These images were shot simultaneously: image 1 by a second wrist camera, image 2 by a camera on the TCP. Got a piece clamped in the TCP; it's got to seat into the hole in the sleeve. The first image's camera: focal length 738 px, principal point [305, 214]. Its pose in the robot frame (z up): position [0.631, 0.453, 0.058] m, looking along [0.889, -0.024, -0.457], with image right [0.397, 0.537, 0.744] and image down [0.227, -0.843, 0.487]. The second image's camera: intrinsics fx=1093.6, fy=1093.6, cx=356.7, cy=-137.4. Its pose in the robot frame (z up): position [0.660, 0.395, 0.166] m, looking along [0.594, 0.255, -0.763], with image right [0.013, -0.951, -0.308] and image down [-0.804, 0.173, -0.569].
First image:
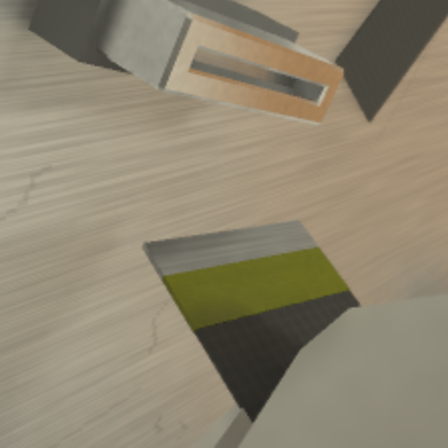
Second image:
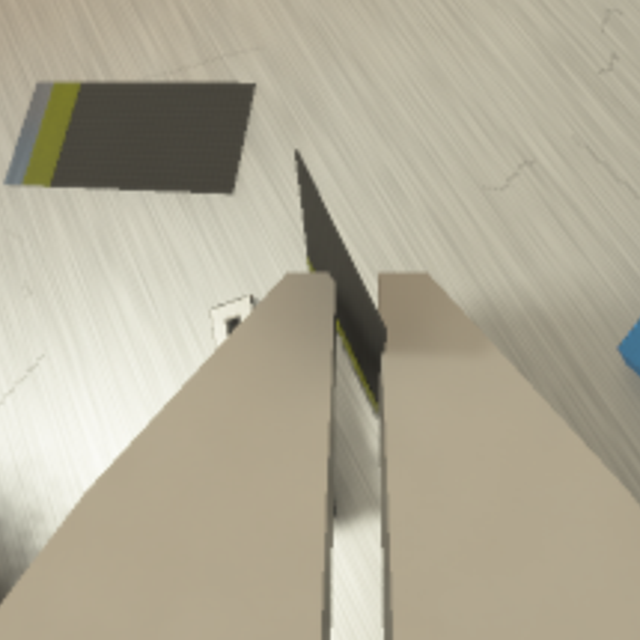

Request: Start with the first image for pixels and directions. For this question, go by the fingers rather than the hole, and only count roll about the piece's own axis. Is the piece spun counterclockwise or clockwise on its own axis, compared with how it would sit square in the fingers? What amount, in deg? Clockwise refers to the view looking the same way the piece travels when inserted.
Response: Counterclockwise, 27°
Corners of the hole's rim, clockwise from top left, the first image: [199, 49], [326, 88], [319, 103], [191, 69]

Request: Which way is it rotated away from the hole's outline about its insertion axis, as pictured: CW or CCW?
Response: CCW

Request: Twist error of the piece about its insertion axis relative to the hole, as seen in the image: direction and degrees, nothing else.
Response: counterclockwise 13°
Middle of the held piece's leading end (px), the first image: [227, 232]

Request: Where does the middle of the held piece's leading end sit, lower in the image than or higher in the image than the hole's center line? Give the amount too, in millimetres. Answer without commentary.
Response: Lower, 15 mm

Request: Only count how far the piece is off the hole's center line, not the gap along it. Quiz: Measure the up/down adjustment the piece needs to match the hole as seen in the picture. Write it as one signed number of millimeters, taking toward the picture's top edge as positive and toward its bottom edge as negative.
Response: +15 mm
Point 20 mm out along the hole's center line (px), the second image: [181, 363]
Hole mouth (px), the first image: [267, 79]
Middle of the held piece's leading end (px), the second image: [343, 344]
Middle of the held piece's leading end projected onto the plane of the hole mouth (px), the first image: [213, 221]

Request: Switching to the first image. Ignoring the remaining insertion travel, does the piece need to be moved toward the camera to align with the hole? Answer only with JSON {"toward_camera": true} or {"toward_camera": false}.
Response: {"toward_camera": true}

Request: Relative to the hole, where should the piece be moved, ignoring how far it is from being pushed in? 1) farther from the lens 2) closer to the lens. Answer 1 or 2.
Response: 2
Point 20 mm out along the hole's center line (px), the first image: [440, 176]
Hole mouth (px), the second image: [244, 395]
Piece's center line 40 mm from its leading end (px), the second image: [339, 254]
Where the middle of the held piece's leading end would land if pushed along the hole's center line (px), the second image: [348, 348]

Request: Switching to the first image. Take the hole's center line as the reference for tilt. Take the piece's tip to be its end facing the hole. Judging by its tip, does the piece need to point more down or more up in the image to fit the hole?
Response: down

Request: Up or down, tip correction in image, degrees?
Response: Down 18°
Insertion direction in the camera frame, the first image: [-0.74, -0.49, 0.46]
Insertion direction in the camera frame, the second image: [0.31, 0.57, 0.76]

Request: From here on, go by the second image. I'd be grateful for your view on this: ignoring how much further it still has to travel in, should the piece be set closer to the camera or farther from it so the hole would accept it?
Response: farther

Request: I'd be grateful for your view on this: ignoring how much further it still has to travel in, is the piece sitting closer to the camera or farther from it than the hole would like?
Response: closer
